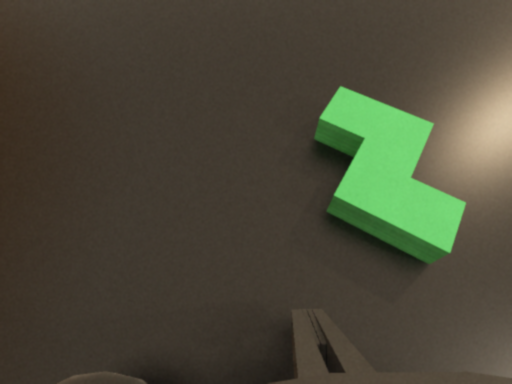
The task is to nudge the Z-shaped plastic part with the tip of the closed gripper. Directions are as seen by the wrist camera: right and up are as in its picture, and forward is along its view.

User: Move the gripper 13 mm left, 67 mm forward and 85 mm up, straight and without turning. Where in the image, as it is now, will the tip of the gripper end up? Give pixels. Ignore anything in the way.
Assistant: (269, 142)

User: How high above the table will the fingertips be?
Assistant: -4 mm

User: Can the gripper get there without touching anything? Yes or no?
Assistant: No

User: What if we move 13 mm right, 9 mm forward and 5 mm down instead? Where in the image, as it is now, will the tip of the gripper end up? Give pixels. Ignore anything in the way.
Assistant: (332, 324)

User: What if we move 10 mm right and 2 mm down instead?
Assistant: (329, 325)

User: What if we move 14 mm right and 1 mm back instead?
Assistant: (340, 321)
